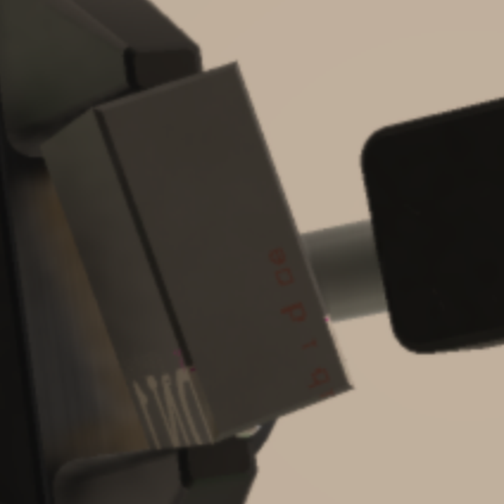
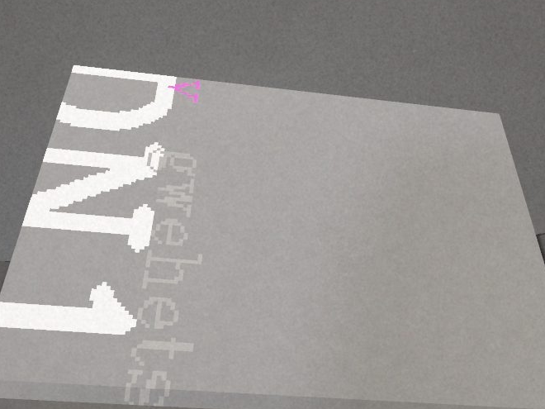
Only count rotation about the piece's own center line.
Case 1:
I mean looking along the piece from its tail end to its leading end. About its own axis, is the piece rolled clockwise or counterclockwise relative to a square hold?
clockwise
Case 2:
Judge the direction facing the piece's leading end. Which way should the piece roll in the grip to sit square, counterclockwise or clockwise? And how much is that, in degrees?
13° clockwise
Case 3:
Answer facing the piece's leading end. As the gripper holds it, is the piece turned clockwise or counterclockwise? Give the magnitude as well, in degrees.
13° counterclockwise
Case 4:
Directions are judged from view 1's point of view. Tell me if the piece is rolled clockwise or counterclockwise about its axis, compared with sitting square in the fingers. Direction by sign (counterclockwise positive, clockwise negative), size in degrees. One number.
+13
